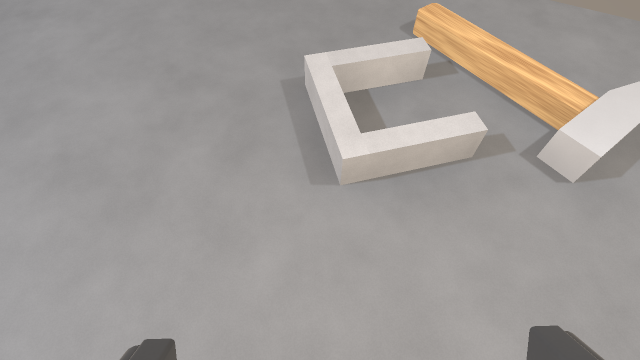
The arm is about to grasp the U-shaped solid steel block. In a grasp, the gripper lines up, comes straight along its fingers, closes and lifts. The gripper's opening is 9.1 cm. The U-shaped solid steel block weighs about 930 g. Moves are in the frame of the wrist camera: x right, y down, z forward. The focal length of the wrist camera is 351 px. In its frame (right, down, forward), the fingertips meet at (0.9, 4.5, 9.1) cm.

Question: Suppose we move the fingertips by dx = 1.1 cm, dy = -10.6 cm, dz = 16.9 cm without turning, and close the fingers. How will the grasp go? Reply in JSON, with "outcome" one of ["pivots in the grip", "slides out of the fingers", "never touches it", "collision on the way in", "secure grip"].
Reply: {"outcome": "secure grip"}

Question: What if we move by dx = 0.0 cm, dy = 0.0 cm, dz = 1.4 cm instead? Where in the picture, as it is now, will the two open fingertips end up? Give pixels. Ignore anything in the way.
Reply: (195, 335) and (497, 325)

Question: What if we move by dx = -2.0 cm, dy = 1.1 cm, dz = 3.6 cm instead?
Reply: (162, 339) and (413, 331)
